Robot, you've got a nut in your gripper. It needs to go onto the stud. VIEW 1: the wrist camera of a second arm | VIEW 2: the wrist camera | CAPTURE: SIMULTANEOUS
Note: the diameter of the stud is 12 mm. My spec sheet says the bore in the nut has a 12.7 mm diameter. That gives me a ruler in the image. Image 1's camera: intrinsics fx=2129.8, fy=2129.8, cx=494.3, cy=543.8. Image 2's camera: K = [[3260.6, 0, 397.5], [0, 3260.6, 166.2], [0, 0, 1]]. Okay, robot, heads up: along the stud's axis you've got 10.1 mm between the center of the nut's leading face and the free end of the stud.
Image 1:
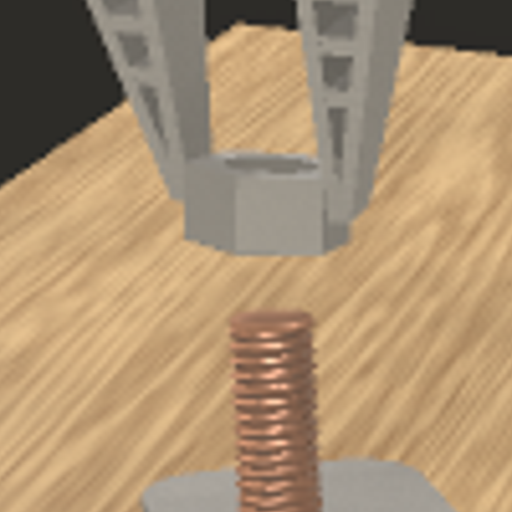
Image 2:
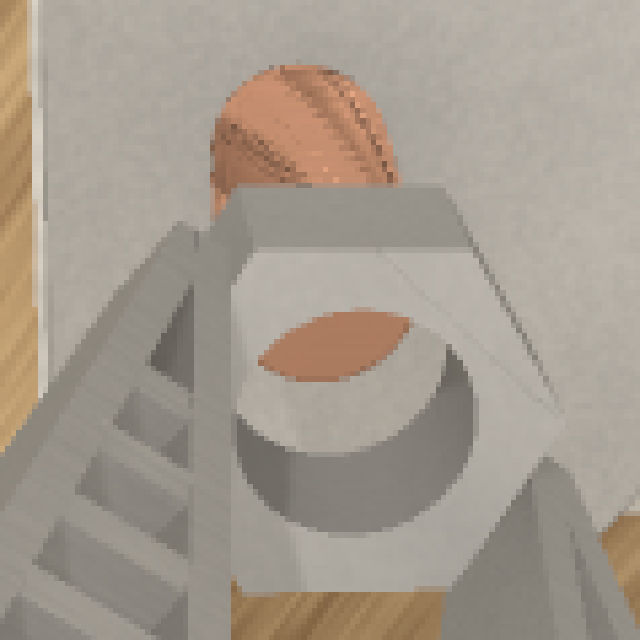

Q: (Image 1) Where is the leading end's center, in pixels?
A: (268, 241)

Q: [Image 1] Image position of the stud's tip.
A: (270, 317)

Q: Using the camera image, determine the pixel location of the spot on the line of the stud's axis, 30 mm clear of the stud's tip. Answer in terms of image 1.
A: (260, 88)

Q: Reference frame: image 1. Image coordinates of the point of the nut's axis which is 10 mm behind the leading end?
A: (270, 166)

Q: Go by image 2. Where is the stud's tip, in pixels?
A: (320, 291)

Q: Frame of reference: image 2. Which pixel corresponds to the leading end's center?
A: (332, 348)

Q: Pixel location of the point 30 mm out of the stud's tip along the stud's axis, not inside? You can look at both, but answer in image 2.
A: (349, 493)

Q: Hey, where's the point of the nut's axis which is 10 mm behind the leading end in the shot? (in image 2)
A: (355, 422)

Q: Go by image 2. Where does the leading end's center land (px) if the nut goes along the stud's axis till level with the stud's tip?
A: (323, 287)

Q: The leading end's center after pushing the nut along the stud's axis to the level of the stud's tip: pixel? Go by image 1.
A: (272, 316)

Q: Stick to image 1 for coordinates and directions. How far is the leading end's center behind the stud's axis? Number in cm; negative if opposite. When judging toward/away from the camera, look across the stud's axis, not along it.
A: 0.02

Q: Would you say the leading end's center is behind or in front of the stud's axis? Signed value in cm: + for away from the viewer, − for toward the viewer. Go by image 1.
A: 0.02
